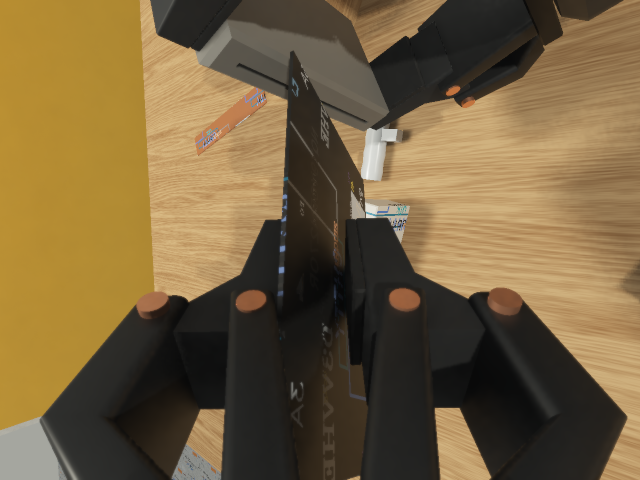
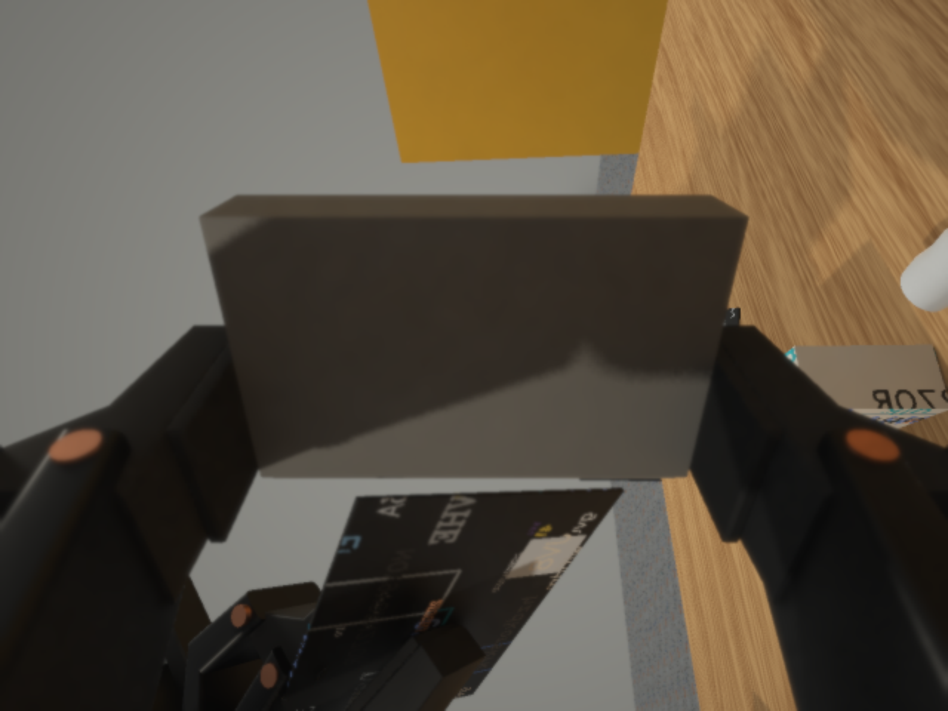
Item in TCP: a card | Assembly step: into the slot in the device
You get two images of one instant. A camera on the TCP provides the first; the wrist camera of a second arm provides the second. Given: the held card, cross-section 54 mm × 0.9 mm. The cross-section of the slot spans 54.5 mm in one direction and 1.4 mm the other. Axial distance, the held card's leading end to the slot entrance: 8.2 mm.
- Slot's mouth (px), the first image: (315, 99)
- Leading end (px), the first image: (334, 128)
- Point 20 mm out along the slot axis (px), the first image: (337, 160)
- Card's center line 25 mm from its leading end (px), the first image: (336, 200)
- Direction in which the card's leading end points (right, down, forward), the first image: [0.00, -0.89, 0.46]
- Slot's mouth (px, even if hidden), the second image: (479, 456)
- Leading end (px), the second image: (507, 492)
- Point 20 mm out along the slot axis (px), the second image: (478, 541)
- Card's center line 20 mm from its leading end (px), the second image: (468, 560)
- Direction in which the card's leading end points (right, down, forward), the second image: [0.35, -0.79, -0.51]
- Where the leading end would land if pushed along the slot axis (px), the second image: (509, 455)
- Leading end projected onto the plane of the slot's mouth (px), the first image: (325, 105)
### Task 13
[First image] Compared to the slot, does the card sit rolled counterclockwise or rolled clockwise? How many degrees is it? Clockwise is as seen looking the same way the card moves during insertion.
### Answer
21° clockwise
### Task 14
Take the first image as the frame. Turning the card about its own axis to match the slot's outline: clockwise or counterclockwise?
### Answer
Counterclockwise
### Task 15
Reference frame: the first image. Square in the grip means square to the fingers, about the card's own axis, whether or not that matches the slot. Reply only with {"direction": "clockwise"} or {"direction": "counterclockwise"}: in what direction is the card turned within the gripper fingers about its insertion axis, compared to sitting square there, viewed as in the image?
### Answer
{"direction": "counterclockwise"}
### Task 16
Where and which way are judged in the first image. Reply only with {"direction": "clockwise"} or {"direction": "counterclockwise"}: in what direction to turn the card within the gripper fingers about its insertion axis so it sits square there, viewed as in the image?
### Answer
{"direction": "clockwise"}
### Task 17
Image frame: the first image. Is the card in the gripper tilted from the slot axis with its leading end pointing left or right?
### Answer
Right
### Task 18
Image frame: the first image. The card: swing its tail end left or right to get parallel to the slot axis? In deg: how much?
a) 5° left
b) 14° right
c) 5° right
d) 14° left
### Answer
b
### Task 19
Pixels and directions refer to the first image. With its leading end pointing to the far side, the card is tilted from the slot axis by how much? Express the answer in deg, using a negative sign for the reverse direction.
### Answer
16
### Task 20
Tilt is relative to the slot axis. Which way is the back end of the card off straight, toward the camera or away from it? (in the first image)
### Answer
Toward the camera, by 16°.
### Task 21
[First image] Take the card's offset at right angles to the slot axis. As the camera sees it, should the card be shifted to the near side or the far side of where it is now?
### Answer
the near side
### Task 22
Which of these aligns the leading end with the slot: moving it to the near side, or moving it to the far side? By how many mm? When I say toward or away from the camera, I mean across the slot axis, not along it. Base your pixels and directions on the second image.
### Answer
0.5 mm to the near side
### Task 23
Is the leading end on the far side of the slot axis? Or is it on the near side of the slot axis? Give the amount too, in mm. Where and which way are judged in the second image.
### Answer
0.5 mm to the far side
